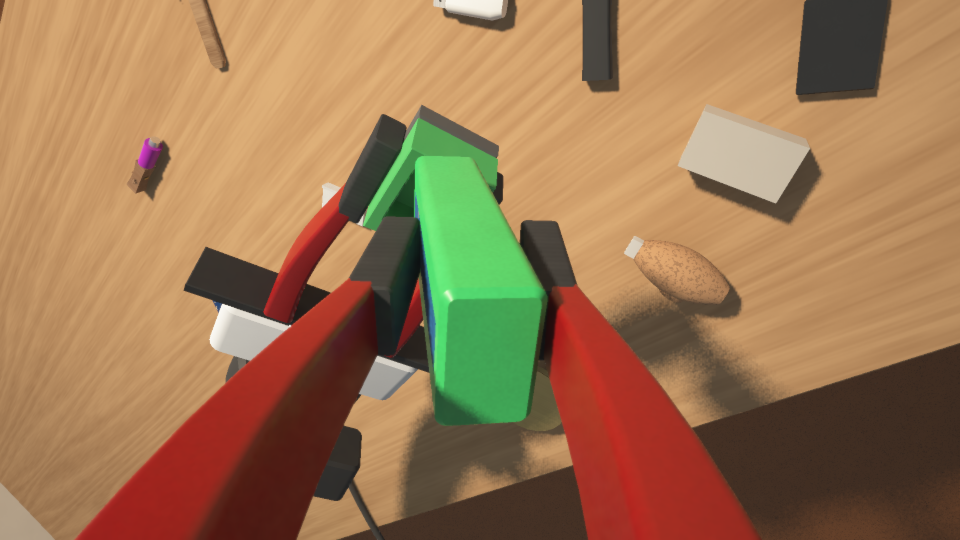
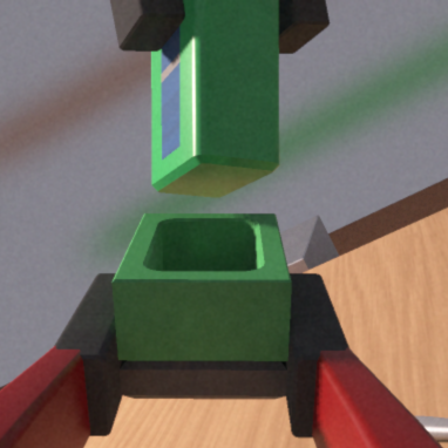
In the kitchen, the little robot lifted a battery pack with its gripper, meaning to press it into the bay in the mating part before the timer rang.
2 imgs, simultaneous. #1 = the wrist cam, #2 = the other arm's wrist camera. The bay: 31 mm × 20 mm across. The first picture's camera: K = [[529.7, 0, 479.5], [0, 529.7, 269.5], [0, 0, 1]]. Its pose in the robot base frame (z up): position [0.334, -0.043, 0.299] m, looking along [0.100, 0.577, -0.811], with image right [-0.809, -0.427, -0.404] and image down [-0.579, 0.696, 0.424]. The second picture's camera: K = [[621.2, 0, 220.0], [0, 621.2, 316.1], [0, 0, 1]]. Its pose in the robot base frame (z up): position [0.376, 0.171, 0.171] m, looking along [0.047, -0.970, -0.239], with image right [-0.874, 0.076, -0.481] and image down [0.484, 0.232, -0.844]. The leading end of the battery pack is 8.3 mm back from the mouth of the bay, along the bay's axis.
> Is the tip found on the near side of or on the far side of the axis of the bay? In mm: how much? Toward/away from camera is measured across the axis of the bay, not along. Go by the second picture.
13.6 mm to the far side
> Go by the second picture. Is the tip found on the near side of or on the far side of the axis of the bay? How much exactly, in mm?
13.6 mm to the far side
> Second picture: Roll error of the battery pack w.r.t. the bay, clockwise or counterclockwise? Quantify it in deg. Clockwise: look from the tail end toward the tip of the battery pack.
25° counterclockwise
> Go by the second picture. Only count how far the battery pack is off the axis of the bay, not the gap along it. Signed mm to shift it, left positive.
1.2 mm
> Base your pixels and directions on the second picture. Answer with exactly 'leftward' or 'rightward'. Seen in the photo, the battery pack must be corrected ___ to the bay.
leftward
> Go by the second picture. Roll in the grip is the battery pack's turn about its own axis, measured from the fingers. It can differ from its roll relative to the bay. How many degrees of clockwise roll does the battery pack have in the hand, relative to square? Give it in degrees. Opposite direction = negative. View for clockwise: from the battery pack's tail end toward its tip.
3
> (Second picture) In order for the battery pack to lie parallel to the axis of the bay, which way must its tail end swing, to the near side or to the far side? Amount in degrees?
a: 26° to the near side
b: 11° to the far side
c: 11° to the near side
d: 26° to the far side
a
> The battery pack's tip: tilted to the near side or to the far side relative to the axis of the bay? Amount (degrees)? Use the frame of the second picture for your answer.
26° to the near side
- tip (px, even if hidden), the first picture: (444, 202)
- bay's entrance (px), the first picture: (426, 209)
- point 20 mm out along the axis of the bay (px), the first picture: (417, 254)
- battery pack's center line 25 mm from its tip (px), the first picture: (453, 235)
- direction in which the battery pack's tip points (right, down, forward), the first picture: [-0.16, -0.46, 0.88]
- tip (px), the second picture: (211, 182)
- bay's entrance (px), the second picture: (206, 241)
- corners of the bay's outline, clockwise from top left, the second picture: (162, 218), (255, 218), (261, 270), (143, 270)
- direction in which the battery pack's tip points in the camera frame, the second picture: [0.00, 1.00, -0.02]
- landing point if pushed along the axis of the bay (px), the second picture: (212, 221)
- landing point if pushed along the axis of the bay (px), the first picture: (447, 183)
